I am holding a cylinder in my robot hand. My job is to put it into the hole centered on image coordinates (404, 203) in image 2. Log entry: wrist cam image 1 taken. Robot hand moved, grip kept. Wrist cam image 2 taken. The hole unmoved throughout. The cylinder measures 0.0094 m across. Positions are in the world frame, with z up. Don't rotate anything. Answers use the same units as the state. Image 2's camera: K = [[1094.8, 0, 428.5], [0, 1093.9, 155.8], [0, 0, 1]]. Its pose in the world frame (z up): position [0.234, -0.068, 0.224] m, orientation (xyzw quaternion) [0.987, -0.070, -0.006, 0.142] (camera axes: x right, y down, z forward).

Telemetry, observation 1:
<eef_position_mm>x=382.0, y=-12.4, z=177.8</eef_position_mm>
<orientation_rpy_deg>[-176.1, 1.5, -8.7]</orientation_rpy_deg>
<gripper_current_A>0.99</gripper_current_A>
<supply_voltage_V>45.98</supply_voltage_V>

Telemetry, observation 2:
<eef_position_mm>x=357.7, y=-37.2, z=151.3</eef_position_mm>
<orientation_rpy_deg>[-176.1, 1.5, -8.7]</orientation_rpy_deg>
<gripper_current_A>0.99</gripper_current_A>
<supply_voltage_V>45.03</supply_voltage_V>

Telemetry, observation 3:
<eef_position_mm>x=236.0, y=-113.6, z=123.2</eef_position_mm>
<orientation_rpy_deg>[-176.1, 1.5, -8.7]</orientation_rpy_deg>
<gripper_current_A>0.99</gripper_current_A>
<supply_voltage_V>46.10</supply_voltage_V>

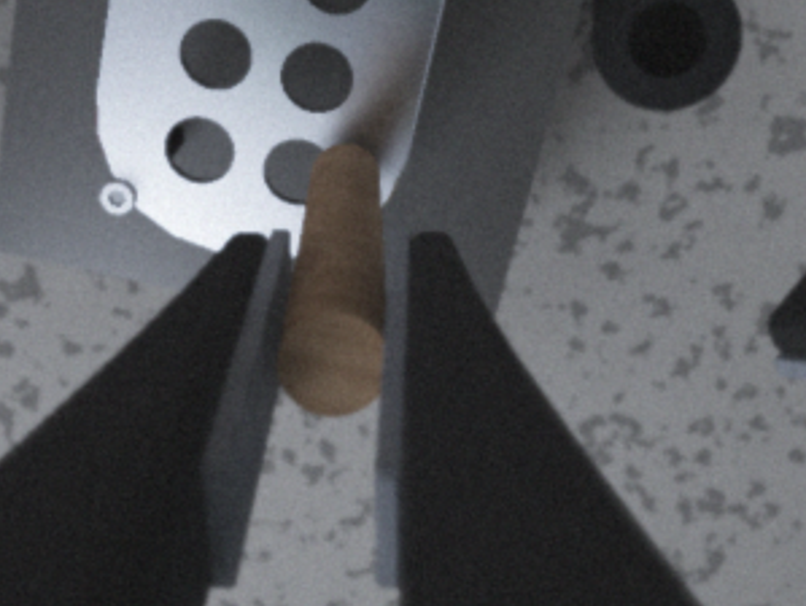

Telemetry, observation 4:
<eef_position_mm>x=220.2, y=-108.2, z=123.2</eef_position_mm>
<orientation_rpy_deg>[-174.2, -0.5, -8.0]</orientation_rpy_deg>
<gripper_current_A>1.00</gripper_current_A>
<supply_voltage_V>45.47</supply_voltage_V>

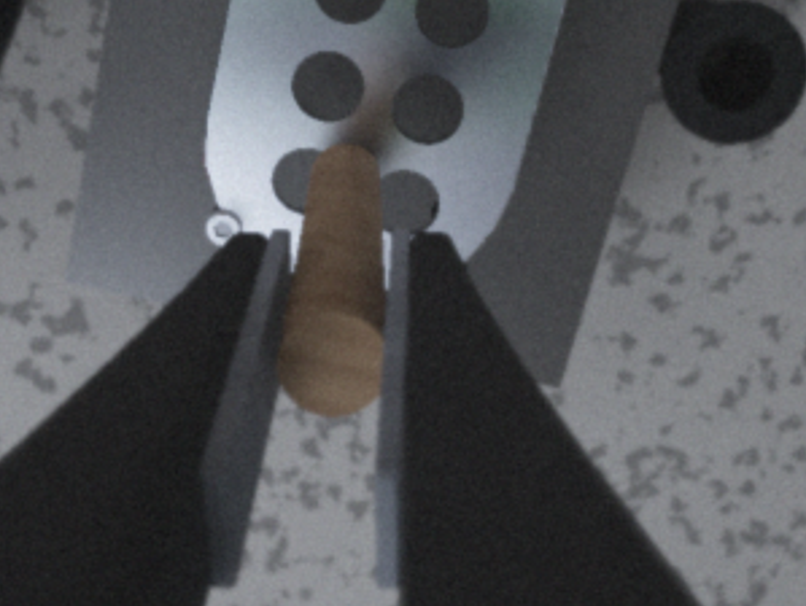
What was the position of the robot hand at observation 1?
x=382.0, y=-12.4, z=177.8

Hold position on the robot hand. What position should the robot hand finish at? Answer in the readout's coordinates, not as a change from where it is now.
x=220.2, y=-108.2, z=123.2
